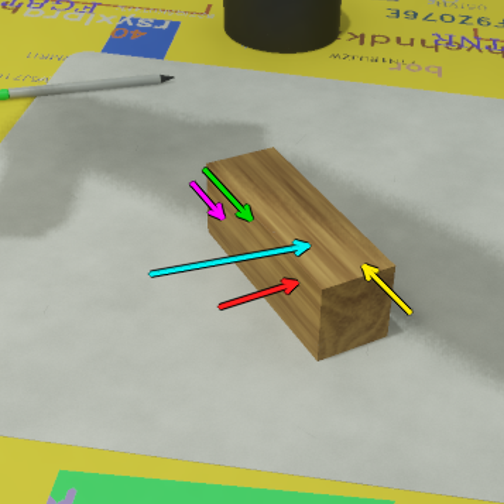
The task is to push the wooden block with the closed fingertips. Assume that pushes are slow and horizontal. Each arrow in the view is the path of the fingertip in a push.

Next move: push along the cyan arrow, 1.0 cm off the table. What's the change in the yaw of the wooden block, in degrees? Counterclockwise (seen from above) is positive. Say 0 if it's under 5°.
-30
